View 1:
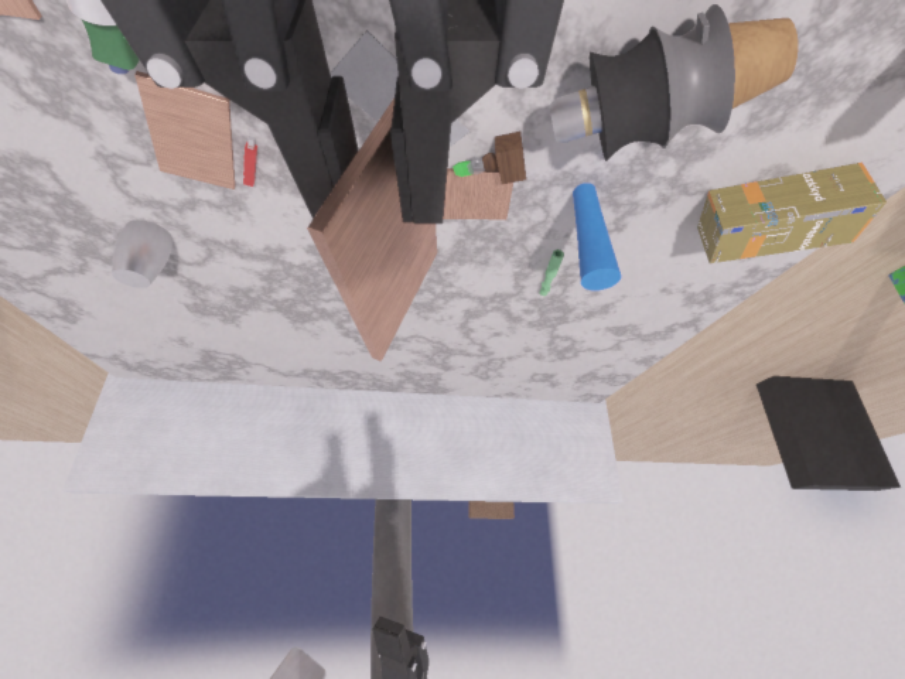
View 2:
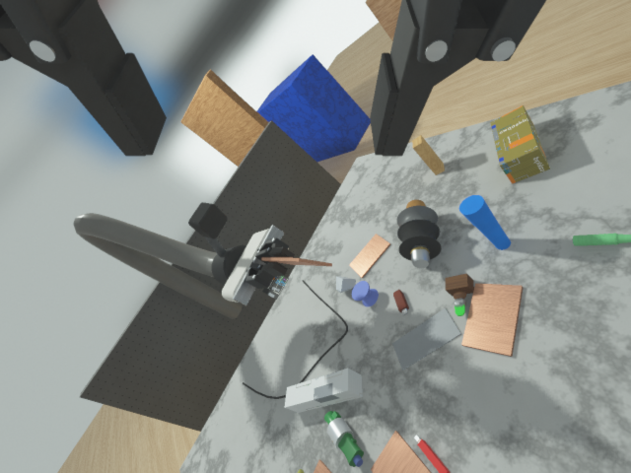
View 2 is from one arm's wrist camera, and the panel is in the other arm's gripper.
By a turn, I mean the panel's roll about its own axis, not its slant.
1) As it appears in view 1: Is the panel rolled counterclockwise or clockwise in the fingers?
clockwise
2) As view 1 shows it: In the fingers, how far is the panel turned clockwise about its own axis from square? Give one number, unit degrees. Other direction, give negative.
23
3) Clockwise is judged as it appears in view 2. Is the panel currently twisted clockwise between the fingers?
no
